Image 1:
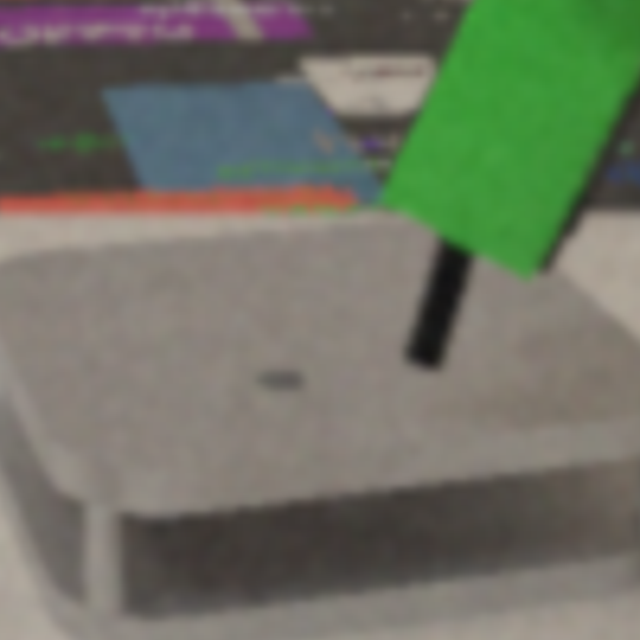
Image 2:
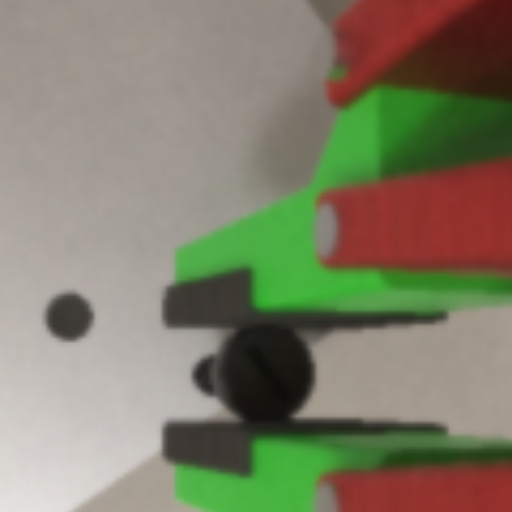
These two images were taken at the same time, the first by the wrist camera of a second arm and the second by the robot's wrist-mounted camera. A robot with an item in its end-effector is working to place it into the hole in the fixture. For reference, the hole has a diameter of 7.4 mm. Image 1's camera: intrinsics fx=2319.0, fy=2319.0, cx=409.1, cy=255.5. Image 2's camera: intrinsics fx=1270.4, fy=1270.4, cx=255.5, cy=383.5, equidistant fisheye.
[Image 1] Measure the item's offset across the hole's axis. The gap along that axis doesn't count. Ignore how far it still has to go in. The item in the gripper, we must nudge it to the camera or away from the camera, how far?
Away from the camera, 13.4 mm.

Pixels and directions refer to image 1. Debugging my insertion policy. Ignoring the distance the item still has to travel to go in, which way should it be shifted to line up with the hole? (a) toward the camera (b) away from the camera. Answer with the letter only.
b

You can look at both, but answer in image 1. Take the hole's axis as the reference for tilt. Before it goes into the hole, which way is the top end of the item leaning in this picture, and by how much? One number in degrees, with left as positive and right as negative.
-13°

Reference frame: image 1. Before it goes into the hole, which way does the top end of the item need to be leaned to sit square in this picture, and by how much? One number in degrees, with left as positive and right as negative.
13°
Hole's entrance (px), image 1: (283, 380)
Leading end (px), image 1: (422, 362)
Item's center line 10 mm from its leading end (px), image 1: (442, 294)
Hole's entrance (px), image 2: (68, 316)
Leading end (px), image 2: (212, 375)
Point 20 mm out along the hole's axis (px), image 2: (46, 320)
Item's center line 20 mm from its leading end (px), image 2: (240, 374)
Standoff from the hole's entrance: 9.5 mm
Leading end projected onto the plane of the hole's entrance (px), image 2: (214, 371)
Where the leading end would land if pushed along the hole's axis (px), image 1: (419, 426)

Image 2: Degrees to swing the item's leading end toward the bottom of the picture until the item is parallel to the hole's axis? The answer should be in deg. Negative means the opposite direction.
-4

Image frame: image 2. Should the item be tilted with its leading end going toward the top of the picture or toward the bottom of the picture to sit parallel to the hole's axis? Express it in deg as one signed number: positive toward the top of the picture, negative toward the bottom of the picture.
4
